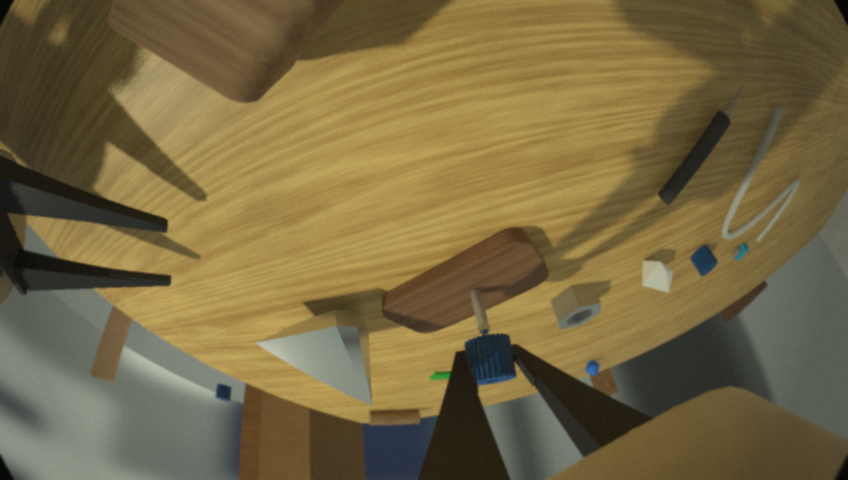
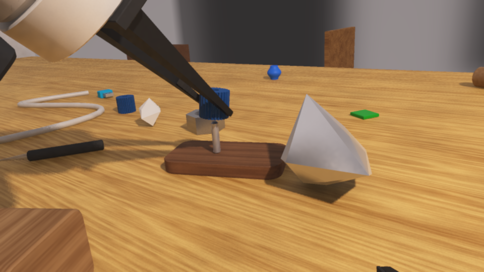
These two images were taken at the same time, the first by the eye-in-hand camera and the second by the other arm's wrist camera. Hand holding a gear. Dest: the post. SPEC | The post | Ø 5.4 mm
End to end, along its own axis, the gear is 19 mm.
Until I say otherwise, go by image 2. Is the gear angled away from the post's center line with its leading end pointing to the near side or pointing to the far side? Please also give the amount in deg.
1° to the near side
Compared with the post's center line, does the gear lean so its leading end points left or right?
Left
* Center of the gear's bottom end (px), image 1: (487, 340)
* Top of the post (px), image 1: (485, 333)
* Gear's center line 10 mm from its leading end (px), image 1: (490, 361)
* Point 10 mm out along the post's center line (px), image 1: (489, 352)
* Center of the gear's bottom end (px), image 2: (213, 116)
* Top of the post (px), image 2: (214, 121)
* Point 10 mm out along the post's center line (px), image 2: (213, 108)
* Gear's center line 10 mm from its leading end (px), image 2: (214, 102)
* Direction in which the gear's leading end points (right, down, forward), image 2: [-0.05, 0.96, 0.28]
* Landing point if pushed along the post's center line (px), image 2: (214, 121)
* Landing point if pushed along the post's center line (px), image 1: (485, 333)
